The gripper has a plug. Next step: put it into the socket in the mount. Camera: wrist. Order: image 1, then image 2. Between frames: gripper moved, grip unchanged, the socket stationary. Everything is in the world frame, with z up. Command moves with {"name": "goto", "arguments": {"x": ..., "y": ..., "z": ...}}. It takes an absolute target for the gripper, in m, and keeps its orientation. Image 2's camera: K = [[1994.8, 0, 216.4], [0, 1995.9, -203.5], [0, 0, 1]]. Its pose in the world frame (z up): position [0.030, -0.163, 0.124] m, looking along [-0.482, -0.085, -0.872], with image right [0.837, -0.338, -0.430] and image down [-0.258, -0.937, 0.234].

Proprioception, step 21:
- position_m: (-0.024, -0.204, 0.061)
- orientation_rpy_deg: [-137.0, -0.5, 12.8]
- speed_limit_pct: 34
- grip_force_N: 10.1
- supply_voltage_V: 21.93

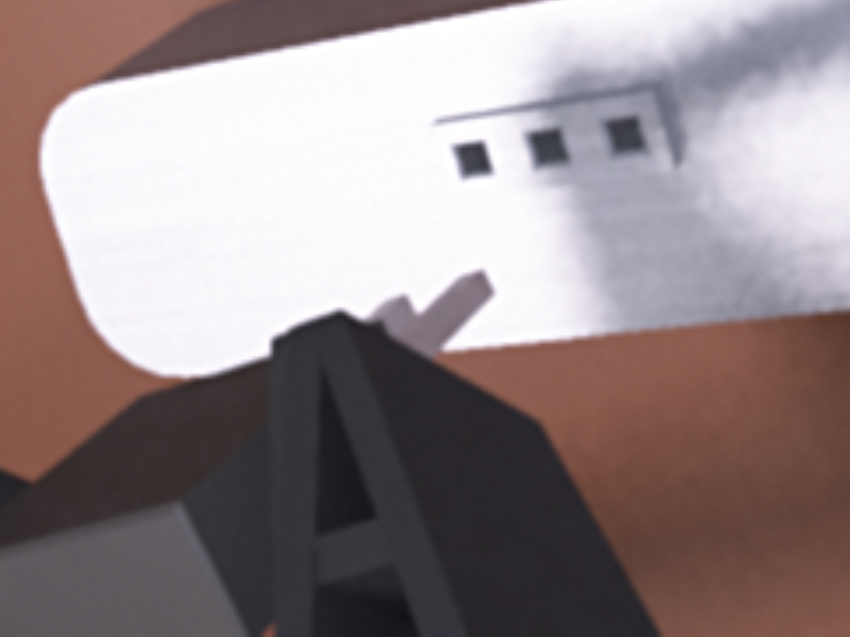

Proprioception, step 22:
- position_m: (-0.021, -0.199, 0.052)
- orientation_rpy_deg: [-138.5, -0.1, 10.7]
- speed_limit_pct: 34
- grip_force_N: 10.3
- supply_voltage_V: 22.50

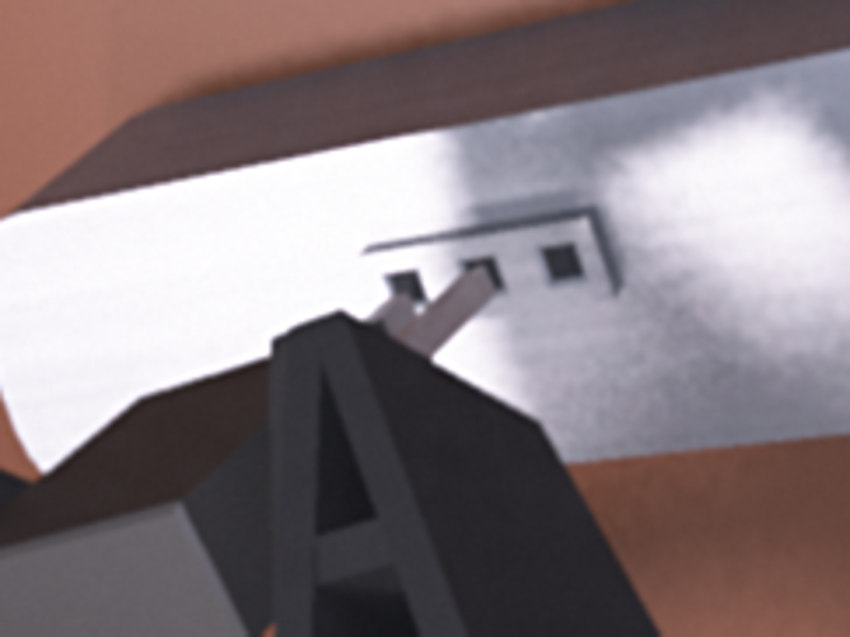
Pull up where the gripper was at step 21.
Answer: (-0.024, -0.204, 0.061)

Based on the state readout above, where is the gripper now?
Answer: (-0.021, -0.199, 0.052)
